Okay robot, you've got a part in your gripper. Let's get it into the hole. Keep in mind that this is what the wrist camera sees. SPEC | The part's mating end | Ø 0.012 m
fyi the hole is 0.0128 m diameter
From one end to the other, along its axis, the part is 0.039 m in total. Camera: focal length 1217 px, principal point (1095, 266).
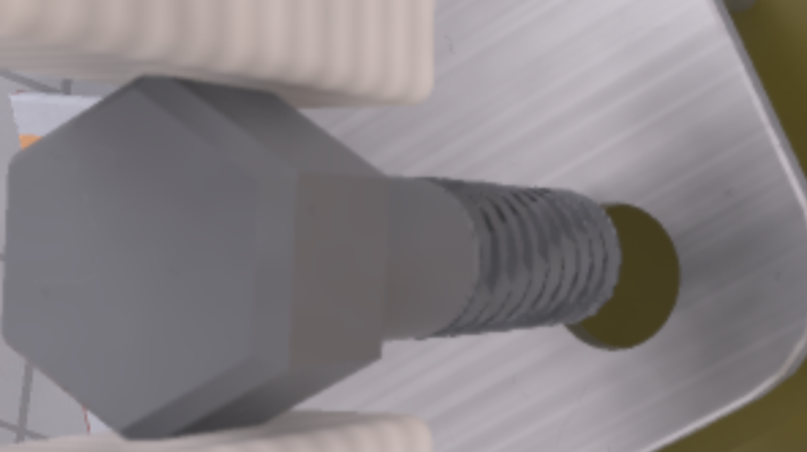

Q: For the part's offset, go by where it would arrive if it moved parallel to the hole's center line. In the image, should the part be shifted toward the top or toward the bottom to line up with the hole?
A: Toward the bottom
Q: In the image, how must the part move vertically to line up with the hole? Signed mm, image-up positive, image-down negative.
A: -2 mm
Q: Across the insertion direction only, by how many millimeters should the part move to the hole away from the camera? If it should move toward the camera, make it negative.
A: -5 mm
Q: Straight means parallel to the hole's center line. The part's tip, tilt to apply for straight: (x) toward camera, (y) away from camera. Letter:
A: x
